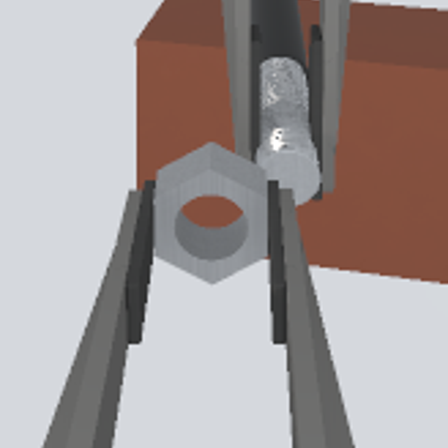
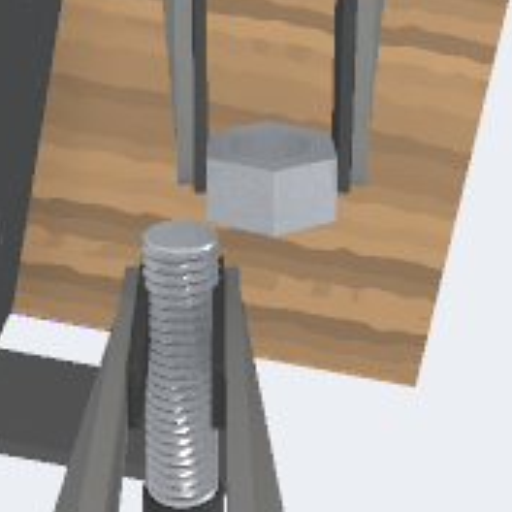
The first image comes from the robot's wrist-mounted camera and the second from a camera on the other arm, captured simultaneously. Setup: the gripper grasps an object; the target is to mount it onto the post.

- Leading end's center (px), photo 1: (212, 197)
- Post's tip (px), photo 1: (288, 179)
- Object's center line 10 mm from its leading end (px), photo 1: (211, 227)
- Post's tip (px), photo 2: (180, 233)
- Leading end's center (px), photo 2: (269, 207)
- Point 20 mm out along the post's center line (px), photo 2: (179, 109)
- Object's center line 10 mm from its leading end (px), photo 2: (270, 146)
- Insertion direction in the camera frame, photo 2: [0.00, 0.97, 0.23]
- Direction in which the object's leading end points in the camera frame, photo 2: [0.00, 0.97, 0.23]
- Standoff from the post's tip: 4 mm
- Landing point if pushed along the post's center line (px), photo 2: (269, 230)
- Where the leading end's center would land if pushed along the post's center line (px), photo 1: (213, 186)
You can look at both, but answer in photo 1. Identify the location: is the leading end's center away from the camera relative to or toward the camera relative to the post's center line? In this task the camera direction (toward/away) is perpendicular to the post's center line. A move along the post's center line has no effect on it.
Away
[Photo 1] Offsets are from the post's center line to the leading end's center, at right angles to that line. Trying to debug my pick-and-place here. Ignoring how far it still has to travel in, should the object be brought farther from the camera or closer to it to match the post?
Closer
